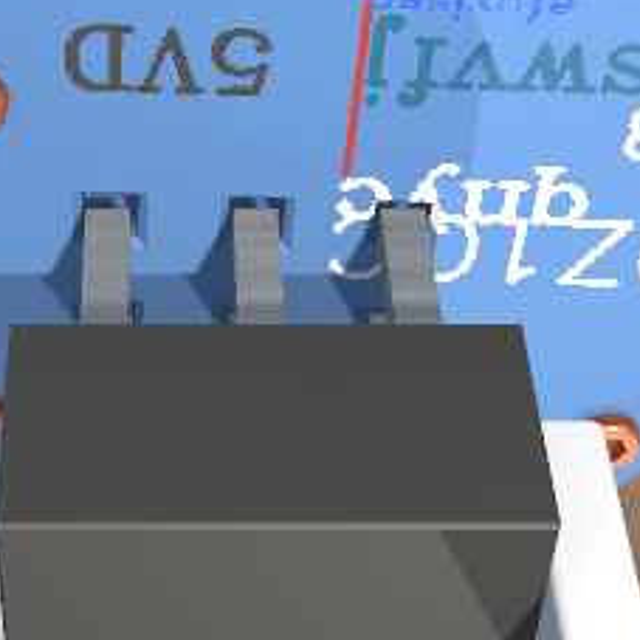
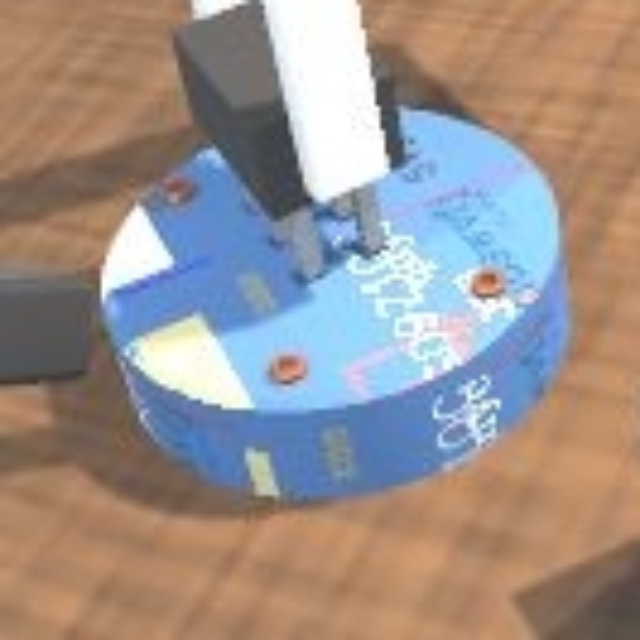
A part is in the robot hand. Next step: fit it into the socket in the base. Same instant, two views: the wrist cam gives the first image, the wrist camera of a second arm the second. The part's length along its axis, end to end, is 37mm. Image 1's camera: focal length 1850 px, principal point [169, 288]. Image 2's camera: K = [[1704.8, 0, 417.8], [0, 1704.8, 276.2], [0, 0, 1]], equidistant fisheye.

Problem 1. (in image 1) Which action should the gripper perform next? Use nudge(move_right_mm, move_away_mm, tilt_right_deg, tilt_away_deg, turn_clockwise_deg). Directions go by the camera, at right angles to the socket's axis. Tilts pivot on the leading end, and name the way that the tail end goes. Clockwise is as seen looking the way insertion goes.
nudge(-0.1, 0.1, 0, 0, 2)
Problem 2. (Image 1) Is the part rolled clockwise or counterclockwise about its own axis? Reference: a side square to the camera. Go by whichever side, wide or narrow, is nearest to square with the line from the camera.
Clockwise
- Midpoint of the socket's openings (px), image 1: [251, 278]
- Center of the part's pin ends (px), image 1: [252, 278]
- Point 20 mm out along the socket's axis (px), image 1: [259, 456]
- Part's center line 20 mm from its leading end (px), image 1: [261, 456]
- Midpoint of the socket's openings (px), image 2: [313, 222]
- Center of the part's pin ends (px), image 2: [314, 222]
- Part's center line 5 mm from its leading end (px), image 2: [309, 200]
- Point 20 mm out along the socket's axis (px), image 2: [293, 133]
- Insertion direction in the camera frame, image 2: [0.14, 0.75, 0.64]
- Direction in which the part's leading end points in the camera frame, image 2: [0.14, 0.75, 0.64]
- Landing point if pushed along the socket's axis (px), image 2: [314, 222]
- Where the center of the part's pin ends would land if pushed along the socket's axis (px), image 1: [252, 277]
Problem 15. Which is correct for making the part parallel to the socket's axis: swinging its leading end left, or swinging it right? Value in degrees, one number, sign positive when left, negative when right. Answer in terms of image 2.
0
